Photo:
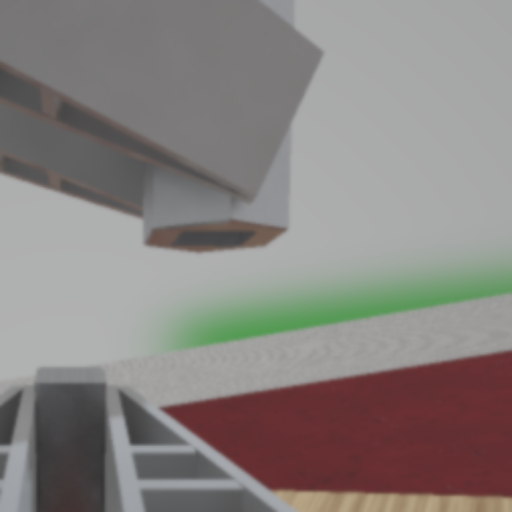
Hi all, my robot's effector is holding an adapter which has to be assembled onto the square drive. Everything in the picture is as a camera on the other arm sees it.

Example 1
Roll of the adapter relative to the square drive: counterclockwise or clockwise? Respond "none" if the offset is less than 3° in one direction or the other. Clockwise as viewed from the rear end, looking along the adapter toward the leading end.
none
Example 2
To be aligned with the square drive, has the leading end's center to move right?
no
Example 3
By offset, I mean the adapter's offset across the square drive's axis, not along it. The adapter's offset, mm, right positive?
18.7 mm
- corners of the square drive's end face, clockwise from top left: (37, 367), (103, 367), (106, 382), (34, 382)
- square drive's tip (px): (70, 374)
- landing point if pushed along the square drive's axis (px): (204, 367)
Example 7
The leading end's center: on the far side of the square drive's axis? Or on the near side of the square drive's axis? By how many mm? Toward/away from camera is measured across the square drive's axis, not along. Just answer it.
6.1 mm to the far side
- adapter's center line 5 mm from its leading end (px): (213, 200)
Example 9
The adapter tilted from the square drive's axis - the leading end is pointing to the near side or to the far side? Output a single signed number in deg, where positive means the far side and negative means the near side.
-14
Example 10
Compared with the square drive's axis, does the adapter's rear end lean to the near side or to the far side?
far side
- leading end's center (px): (212, 238)
